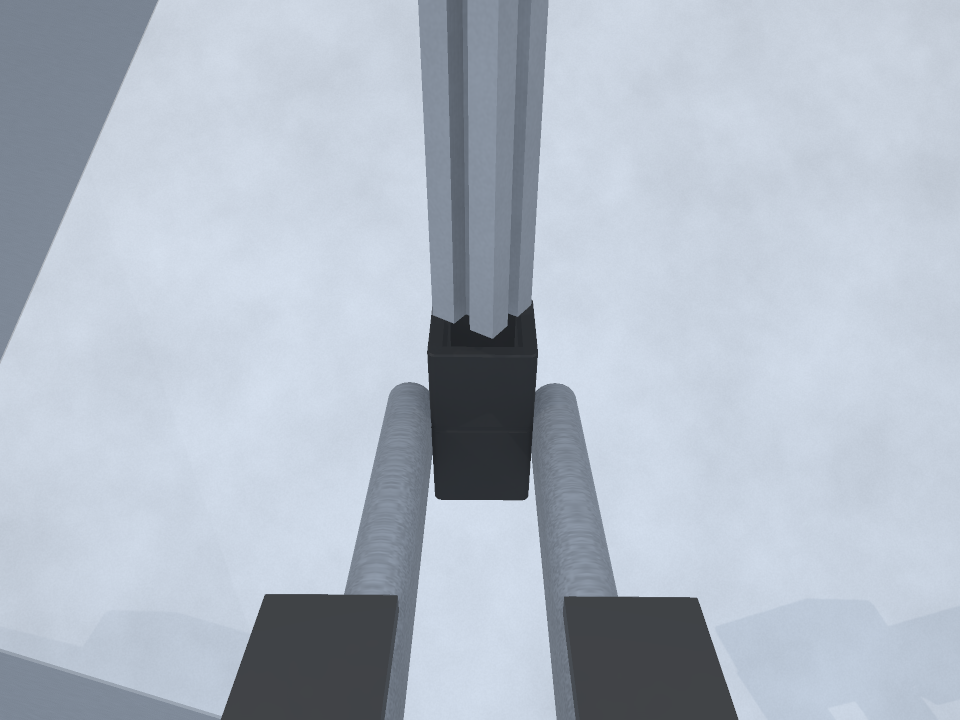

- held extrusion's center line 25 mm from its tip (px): (483, 199)
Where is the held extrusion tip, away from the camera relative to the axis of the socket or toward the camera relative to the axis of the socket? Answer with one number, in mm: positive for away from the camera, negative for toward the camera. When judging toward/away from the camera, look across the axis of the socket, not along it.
-9.1
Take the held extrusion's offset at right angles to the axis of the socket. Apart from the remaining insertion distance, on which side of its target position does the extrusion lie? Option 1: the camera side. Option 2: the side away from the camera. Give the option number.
1
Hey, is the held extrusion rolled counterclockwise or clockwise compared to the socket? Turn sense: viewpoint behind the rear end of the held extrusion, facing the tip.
clockwise
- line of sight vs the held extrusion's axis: 57°
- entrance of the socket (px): (482, 323)
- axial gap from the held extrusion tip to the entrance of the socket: 9.9 mm
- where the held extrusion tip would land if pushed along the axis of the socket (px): (482, 347)
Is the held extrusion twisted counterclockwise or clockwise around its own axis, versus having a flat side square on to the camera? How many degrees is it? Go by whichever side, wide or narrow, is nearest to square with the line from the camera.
34° clockwise
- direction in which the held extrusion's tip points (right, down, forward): [0.00, 0.79, 0.61]
